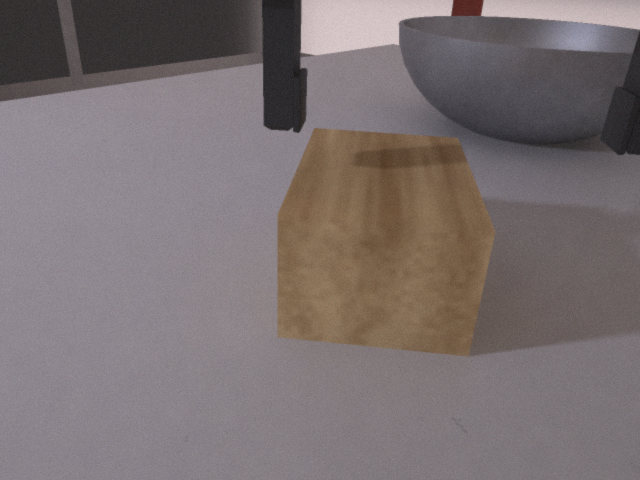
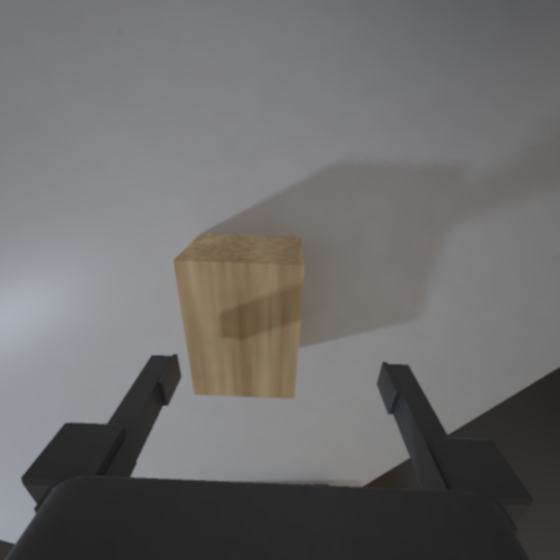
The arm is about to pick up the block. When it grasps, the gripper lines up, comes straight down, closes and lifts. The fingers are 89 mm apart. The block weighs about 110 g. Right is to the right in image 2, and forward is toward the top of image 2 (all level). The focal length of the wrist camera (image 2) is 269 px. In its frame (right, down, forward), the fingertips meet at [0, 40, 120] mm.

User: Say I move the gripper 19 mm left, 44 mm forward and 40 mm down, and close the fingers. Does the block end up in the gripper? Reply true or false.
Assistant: true

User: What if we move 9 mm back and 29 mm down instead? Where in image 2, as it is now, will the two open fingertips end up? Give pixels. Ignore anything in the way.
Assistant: [201, 338] and [360, 344]

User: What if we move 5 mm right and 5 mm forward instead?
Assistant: [190, 357] and [392, 364]

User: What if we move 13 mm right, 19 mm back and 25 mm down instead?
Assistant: [224, 358] and [383, 364]
